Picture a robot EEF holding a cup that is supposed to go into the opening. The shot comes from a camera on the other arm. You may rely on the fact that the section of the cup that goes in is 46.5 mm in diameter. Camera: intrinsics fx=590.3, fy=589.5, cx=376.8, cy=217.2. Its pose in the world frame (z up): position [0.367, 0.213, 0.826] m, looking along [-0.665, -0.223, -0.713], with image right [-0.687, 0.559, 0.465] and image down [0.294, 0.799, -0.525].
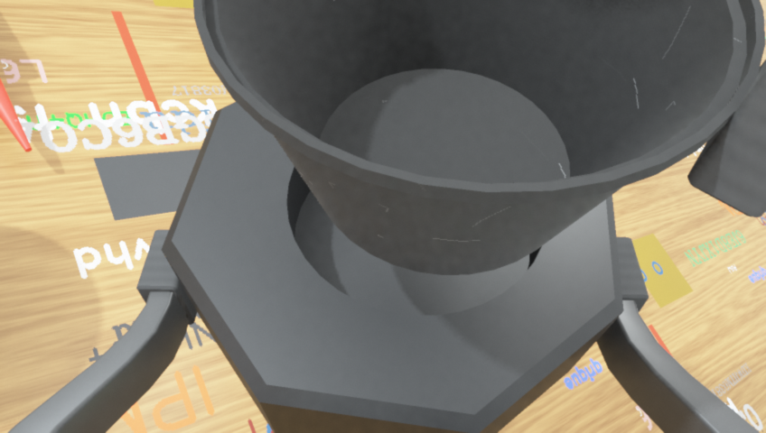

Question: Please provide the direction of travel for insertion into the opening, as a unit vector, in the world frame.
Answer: [-0.38, 0.24, -0.89]
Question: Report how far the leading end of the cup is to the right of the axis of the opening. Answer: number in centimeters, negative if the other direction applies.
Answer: 0.4
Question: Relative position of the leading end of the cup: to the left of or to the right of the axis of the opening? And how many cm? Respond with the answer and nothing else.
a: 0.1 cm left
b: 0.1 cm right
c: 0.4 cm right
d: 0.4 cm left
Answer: c
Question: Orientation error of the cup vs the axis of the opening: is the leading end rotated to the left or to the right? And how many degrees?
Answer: 0.6 degrees right
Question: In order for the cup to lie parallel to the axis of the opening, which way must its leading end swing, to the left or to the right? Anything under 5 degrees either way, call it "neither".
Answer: neither
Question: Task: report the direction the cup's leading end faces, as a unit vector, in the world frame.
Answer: [-0.38, 0.25, -0.89]
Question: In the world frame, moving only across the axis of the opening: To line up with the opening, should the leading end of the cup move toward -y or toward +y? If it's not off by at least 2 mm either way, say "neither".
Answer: -y
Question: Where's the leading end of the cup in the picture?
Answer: (442, 159)
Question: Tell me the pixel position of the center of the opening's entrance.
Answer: (417, 194)
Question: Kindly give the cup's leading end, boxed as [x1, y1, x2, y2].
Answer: [312, 69, 573, 274]
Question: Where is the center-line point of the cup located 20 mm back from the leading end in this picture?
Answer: (456, 75)
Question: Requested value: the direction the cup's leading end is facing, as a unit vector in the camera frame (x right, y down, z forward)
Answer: [-0.01, 0.55, 0.83]
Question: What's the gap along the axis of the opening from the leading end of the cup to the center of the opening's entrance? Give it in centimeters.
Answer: 1.2 cm
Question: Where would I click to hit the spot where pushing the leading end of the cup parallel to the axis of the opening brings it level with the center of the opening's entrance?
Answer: (435, 198)
